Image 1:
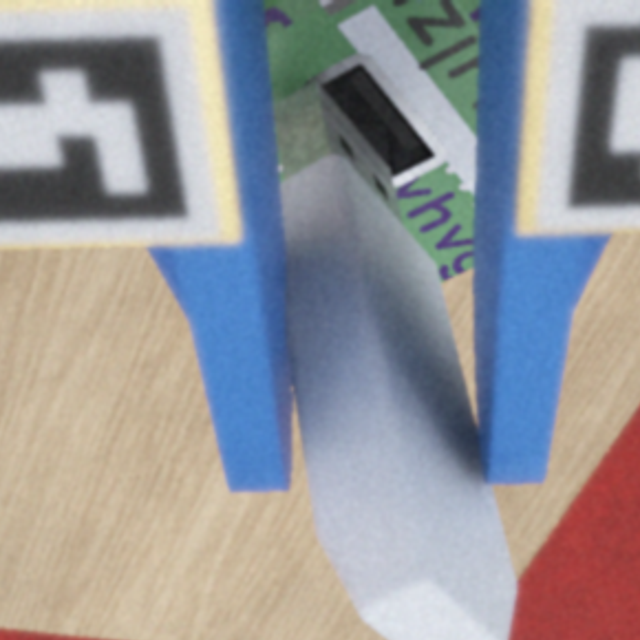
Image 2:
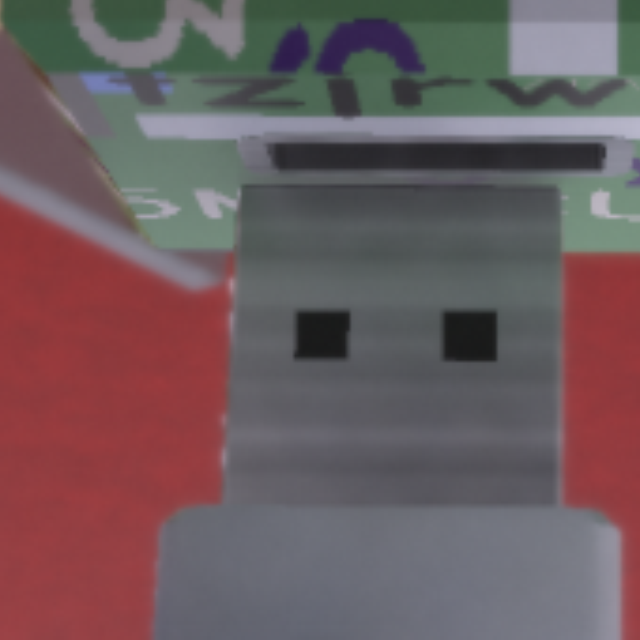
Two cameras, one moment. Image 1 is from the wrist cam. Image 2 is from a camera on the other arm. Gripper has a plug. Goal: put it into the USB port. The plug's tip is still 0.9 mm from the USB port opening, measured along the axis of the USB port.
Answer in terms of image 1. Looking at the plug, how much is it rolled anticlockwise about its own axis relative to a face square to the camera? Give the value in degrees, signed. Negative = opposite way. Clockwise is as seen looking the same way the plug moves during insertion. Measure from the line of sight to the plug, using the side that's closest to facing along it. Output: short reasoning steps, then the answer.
Across its leading end, its midline runs from [310, 151] to [354, 125]
Square to the camera, that would run from [306, 143] to [358, 133]
So it's rolled about 24° anticlockwise
=> +24
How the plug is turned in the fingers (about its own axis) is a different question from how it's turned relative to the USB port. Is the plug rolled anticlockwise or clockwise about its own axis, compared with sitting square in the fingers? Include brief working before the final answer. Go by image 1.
Across its leading end, its midline runs from [310, 151] to [354, 125]
Square in the fingers, that would run from [306, 141] to [358, 135]
So it's rolled about 31° anticlockwise
=> Anticlockwise
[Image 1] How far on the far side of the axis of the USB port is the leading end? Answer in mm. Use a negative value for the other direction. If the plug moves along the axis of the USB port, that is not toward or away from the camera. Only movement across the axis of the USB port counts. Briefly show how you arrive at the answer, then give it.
Image 1: leading end at [332, 138], USB port at [377, 122]
Image 2: leading end at [402, 201], USB port at [437, 156]
Let g be the gap along the axis, d the offset away from image 1's camera, and s the offset to the right in image 1
s ≈ -3.9 mm
In image 1 it looks 1.0 mm out along the axis: 0.65 g + 0.76 d + 0.02 s = 1.0
In image 2 it looks 1.7 mm out along the axis: 0.98 g + 0.1 d - 0.19 s = 1.7
Solving: g = 0.9 mm, d = 0.6 mm
=> +0.6
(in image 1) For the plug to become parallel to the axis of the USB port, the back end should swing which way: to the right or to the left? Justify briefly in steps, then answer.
Leading end at [332, 138]
50 mm back along its center line: [430, 607]
If it were straight, that would be at [363, 638]
The difference has a component of 68.8 px to the right
At about 14.95 px/mm, that's 68.8 / 14.95 = 4.6 mm
Its back end leans asin(4.6 / 50) = 5° that way, so its leading end points to the left
=> Left
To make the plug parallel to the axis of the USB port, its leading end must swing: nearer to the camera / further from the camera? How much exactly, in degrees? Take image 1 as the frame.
Nearer, 3°
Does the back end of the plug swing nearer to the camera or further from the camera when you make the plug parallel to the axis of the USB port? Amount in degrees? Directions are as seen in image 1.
Further, 3°
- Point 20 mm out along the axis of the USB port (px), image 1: [391, 294]
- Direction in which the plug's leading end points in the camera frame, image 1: [-0.17, -0.77, 0.62]
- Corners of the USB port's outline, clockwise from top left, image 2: [263, 140], [607, 141], [603, 170], [274, 169]
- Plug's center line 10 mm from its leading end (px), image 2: [394, 470]
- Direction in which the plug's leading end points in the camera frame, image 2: [0.00, -0.89, 0.46]
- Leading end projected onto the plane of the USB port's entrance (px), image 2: [402, 177]
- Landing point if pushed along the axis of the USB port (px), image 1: [331, 131]
